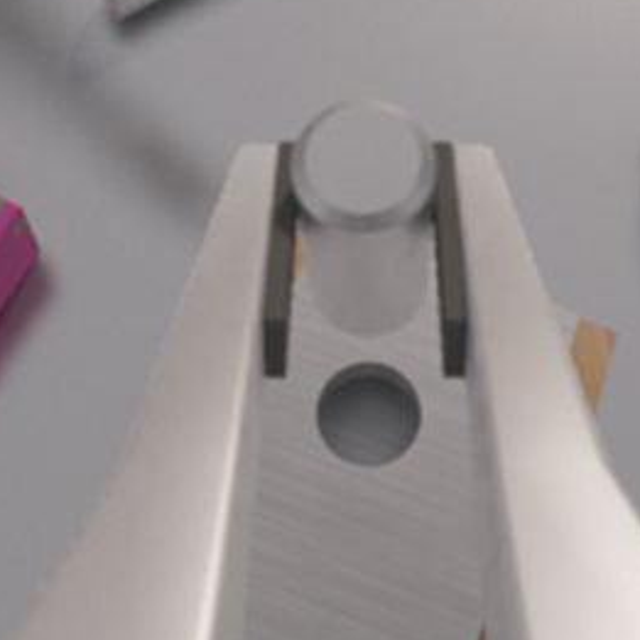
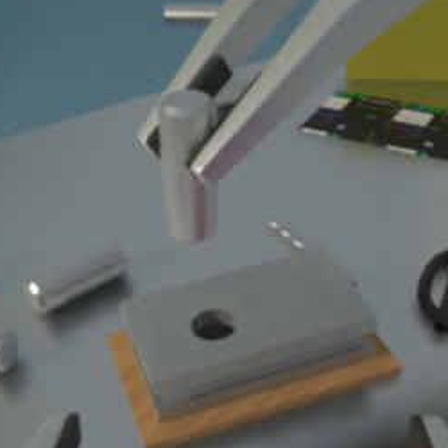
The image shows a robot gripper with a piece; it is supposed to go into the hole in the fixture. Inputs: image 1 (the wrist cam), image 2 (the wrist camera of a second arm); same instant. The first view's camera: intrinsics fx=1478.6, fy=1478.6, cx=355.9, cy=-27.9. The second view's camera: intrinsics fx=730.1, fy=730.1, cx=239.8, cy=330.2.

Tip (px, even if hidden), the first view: [368, 281]
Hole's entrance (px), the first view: [368, 413]
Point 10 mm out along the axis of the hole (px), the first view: [368, 392]
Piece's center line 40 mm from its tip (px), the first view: [363, 166]
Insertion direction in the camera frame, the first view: [0.00, 0.56, 0.83]
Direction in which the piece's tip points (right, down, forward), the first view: [0.02, 0.50, 0.87]
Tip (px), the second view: [191, 231]
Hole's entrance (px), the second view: [214, 324]
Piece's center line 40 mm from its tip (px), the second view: [187, 107]
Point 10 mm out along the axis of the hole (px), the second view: [212, 302]
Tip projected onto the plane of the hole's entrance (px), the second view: [203, 331]
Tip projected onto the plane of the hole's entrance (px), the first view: [368, 382]
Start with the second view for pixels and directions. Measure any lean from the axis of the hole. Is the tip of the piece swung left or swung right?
It's swung left.
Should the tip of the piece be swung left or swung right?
It should be swung right.
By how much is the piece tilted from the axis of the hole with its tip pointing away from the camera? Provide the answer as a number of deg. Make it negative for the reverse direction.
-1.4
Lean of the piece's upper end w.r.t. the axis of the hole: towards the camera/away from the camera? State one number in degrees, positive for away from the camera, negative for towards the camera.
+1.4
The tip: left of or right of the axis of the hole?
Left
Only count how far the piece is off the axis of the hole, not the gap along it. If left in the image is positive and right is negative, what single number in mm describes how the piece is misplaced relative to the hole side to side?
+4 mm
